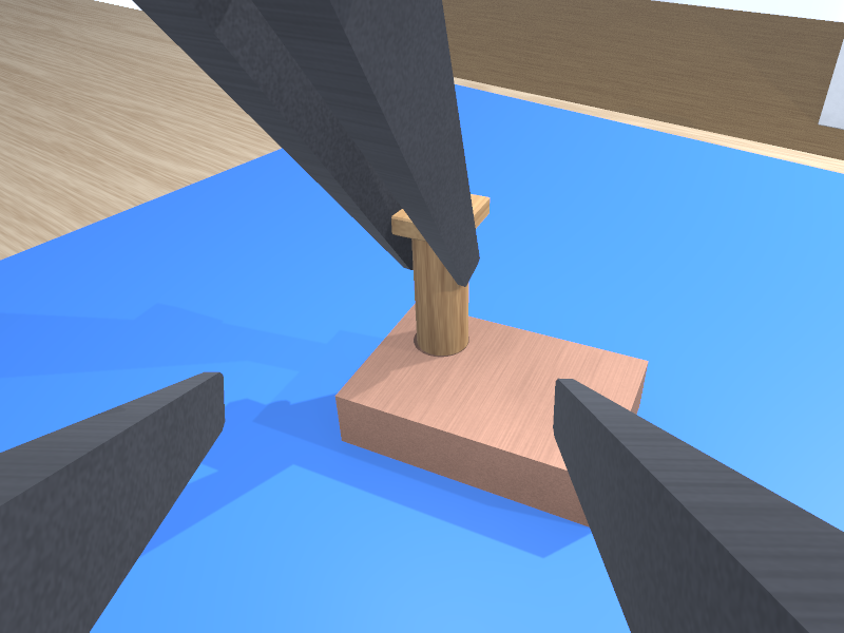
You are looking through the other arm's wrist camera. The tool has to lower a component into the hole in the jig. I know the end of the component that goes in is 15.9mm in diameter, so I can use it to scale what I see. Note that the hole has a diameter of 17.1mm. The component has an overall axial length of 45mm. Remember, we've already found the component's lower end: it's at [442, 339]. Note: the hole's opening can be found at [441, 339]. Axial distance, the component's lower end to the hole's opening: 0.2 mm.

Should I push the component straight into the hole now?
Yes. It's lined up and straight, so slide it straight in.
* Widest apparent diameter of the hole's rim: 56 px
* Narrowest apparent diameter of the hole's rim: 34 px
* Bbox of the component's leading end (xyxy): [417, 324, 468, 355]
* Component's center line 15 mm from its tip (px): [441, 299]
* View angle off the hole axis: 53°
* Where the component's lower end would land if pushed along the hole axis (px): [442, 339]
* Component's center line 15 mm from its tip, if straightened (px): [441, 299]
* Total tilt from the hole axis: 0°
